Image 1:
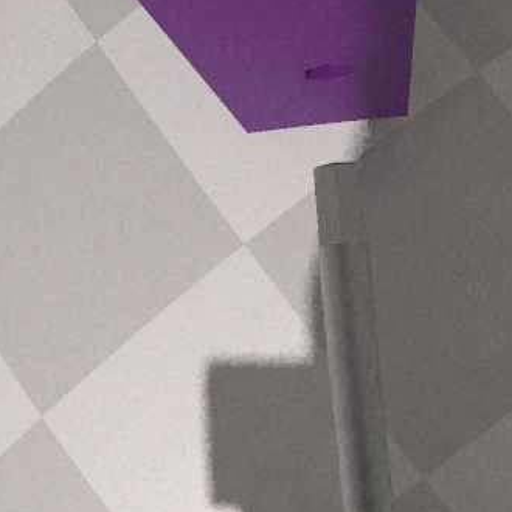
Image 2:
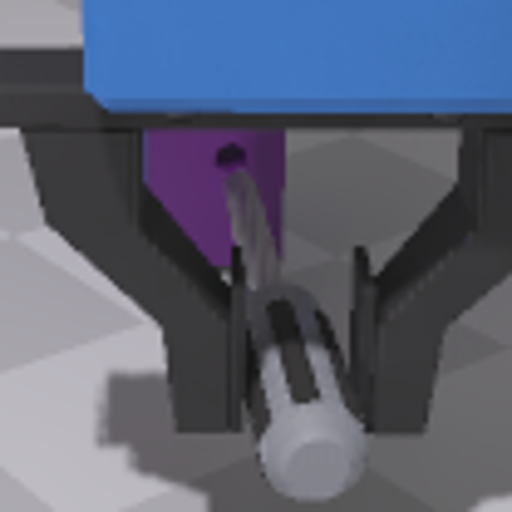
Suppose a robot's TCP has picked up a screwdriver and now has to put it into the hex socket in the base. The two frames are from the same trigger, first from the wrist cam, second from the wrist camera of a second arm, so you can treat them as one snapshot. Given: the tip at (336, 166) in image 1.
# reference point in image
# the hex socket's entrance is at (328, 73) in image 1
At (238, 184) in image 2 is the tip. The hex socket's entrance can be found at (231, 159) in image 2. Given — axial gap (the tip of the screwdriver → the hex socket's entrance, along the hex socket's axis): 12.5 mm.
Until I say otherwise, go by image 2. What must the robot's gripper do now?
It's lined up and straight, so slide it straight in.
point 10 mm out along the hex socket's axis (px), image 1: (334, 147)
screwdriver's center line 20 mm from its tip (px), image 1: (350, 326)
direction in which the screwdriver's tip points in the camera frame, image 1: [-0.09, -0.99, -0.05]
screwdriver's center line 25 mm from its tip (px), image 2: (254, 240)
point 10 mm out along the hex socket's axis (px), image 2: (236, 179)
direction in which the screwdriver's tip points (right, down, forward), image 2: [-0.08, -0.41, 0.91]
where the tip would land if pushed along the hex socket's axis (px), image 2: (231, 159)
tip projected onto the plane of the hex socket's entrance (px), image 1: (328, 73)
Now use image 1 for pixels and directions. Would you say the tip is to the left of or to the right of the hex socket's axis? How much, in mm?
0.0 mm
